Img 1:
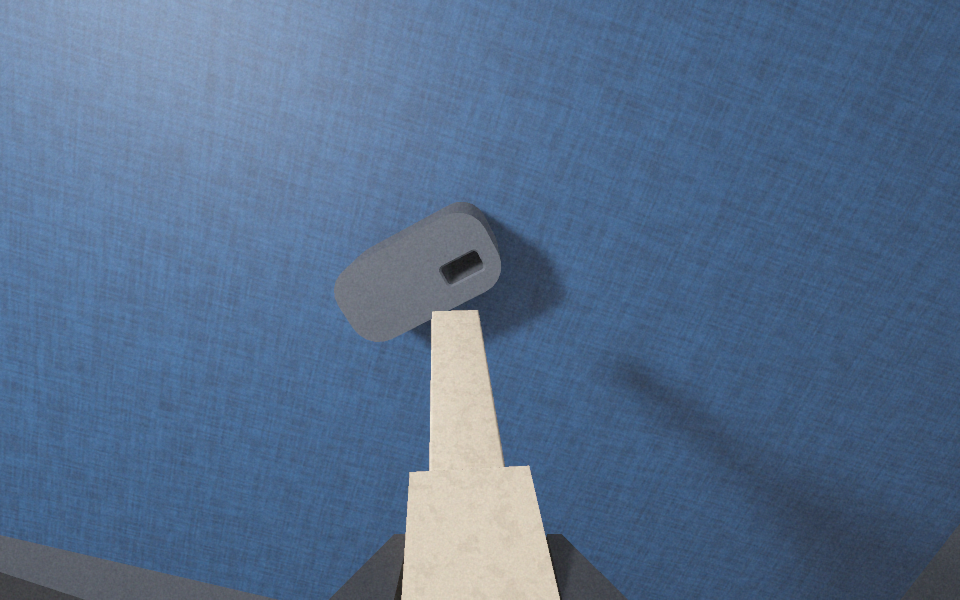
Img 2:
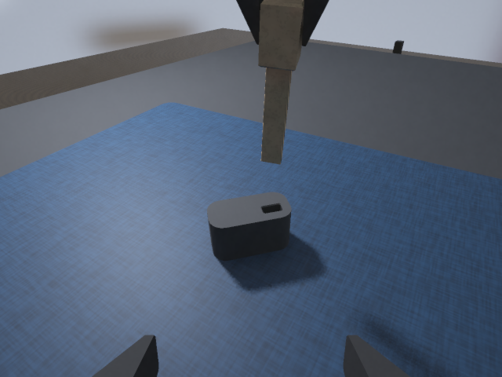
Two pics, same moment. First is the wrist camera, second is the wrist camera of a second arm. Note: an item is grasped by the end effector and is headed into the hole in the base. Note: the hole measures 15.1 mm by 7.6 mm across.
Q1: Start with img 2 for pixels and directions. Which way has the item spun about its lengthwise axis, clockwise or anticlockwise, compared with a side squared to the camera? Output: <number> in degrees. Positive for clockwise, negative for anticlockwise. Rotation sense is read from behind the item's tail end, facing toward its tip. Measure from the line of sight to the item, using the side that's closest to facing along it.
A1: 8.2
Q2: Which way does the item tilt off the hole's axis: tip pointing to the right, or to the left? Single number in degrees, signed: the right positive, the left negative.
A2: -2.9
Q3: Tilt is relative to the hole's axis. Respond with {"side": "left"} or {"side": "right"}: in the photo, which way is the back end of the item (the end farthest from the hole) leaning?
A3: {"side": "right"}
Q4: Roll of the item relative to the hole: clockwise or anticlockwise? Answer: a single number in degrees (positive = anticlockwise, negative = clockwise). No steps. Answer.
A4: -27.9
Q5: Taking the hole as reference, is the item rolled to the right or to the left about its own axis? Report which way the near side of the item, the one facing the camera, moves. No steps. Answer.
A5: Left
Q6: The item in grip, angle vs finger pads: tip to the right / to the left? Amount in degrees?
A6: Left, 4.4°
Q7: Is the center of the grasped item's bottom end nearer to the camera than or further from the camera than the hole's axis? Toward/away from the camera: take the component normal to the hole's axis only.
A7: Nearer
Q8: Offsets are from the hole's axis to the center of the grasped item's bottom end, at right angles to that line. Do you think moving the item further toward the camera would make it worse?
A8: Yes
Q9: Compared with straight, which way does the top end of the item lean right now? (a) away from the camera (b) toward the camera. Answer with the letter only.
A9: b
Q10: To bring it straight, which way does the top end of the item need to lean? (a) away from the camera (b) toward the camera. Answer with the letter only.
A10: a
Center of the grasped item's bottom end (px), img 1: [455, 319]
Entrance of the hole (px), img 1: [462, 268]
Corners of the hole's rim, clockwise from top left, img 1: [439, 268], [475, 250], [485, 267], [449, 286]
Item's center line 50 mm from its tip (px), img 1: [464, 441]
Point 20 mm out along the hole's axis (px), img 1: [460, 283]
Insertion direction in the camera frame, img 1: [0.00, -0.31, 0.95]
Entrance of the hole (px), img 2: [272, 208]
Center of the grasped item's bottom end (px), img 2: [271, 160]
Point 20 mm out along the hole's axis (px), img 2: [272, 186]
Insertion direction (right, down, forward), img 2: [0.02, 0.81, 0.59]
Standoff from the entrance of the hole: 44.3 mm
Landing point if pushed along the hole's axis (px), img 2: [270, 211]
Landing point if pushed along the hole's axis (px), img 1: [460, 278]
